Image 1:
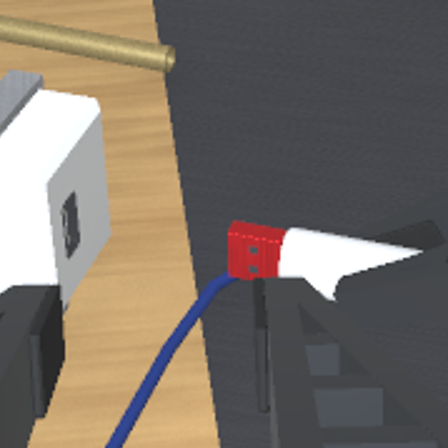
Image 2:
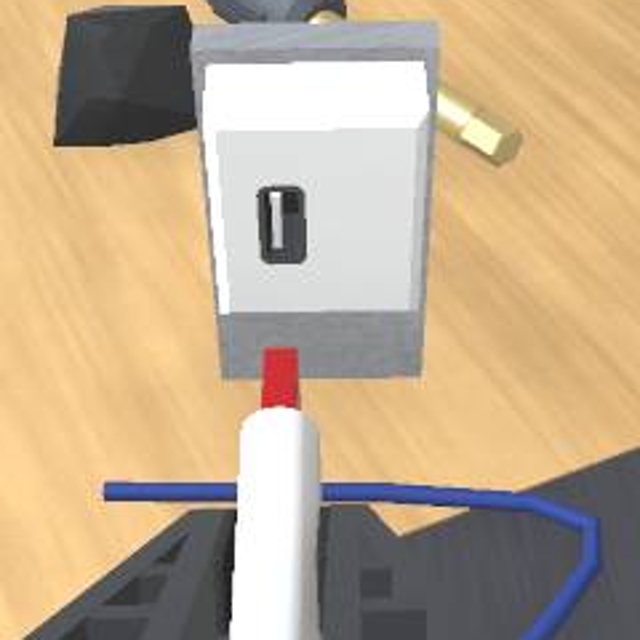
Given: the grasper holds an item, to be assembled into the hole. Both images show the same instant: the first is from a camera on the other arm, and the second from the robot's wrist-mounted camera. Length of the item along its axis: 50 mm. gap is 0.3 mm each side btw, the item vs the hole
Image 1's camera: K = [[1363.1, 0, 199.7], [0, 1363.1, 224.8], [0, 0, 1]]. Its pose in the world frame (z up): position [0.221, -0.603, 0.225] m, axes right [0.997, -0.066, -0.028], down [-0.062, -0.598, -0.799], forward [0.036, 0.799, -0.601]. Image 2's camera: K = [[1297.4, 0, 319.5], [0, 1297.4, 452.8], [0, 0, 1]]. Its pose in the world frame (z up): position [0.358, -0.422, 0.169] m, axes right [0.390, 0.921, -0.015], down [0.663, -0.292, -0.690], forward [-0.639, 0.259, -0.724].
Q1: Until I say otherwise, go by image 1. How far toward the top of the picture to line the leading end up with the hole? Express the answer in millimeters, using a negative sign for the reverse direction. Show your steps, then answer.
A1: Leading end at [230, 248], hole at [70, 225]
Gap along the axis ≈ 36.3 mm
Pushed straight in, it lands at [71, 218]
Its miss has a component of 7.1 px toward the top of the picture
Scale that way ≈ 4.6 px/mm
Offset = 7.1 / 4.6 = 1.5 mm
Final answer: -1.5
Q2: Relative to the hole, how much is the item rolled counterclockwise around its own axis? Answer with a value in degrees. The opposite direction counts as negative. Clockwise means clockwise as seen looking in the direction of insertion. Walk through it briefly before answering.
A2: Across its leading end, its midline runs from [230, 226] to [231, 270]
Matched to the hole, that would run from [230, 225] to [231, 270]
So it's rolled about 2° counterclockwise
Final answer: +2
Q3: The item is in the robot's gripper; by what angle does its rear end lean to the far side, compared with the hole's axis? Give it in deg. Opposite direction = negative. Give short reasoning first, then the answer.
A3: If it were straight, the item would be seen about 75° from end-on
It's seen about 75° from end-on
Its rear end leans 75 - 75 = 0°
Final answer: 0
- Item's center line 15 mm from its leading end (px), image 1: [299, 261]
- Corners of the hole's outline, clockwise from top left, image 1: [73, 195], [77, 241], [68, 255], [63, 208]
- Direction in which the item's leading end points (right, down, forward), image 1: [-0.94, -0.18, 0.28]
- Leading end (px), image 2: [283, 380]
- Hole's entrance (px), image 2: [282, 226]
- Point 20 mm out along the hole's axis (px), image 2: [279, 309]
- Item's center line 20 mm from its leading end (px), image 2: [280, 490]
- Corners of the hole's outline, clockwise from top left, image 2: [263, 192], [297, 191], [299, 258], [267, 258]
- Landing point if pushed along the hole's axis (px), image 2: [287, 218]
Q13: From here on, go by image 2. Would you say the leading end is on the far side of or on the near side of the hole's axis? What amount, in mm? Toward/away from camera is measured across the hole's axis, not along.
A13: 1.4 mm to the near side
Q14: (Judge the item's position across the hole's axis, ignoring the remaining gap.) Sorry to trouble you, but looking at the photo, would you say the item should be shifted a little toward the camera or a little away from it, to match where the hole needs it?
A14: away
